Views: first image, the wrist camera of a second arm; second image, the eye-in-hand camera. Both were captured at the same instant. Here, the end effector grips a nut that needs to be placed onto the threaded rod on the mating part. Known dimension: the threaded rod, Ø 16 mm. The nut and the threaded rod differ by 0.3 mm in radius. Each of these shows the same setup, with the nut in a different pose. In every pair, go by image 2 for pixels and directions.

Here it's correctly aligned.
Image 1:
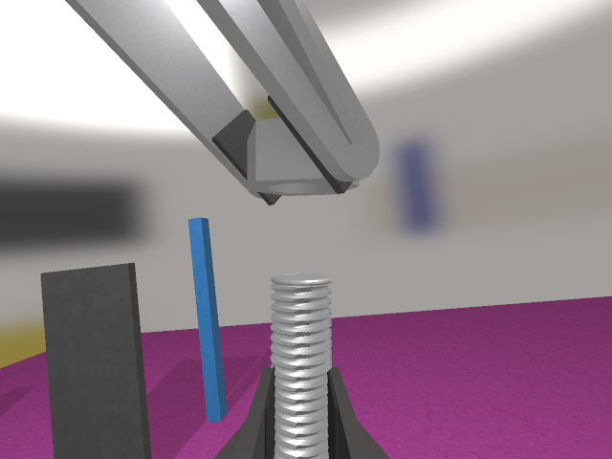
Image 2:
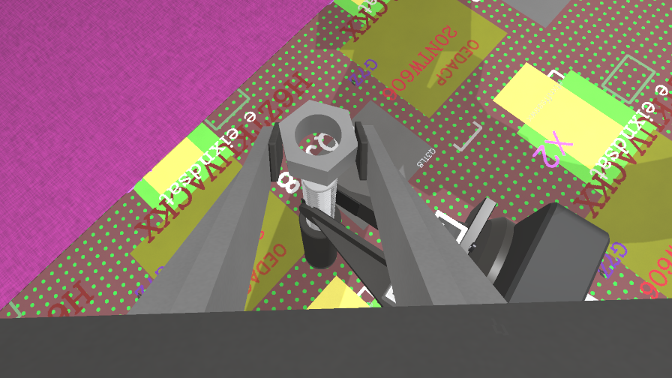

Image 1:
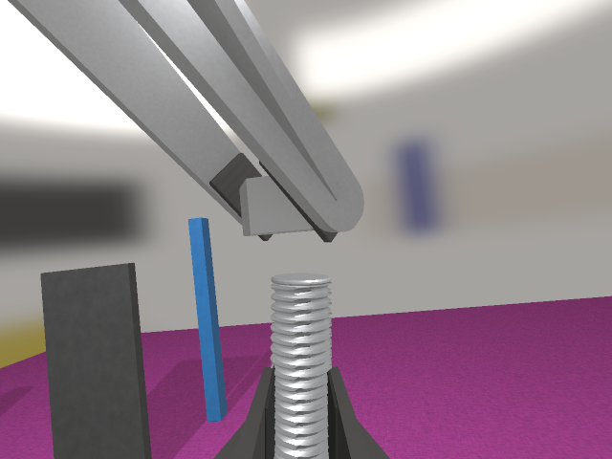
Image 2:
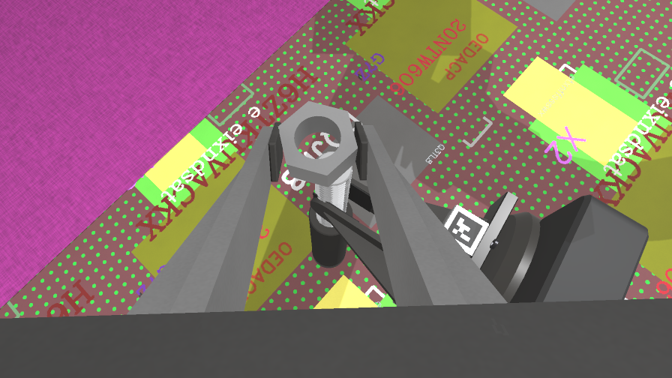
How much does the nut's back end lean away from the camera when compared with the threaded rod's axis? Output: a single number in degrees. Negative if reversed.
-4.4
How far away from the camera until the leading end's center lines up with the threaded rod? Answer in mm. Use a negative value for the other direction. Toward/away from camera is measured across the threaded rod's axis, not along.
-1.3
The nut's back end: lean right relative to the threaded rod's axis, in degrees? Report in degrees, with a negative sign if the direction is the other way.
-2.2
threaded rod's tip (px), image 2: [333, 167]

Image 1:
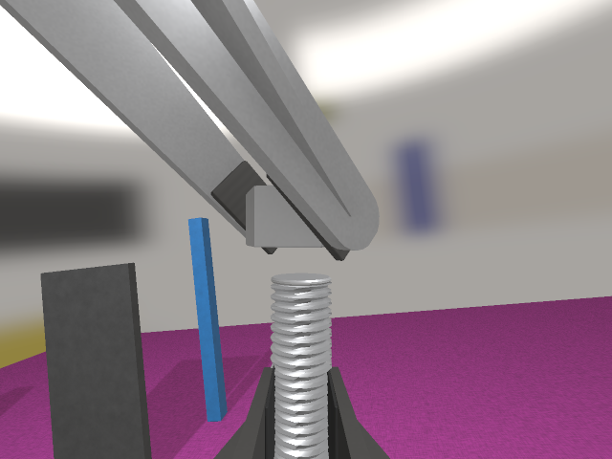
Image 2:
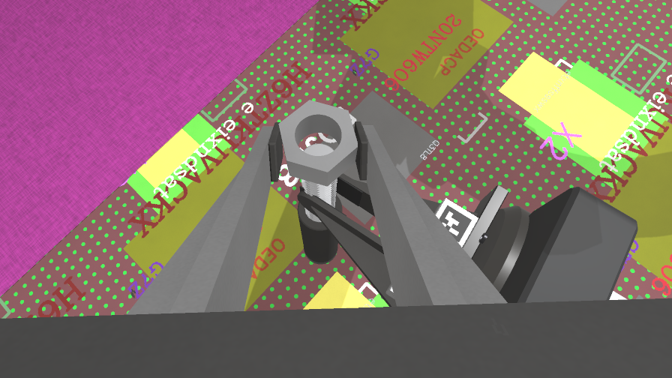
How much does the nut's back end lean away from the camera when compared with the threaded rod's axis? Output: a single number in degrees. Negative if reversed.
-0.4
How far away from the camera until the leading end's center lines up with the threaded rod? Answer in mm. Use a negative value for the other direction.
+0.3
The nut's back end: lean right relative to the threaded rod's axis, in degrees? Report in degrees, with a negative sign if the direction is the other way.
0.0
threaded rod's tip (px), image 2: [318, 160]
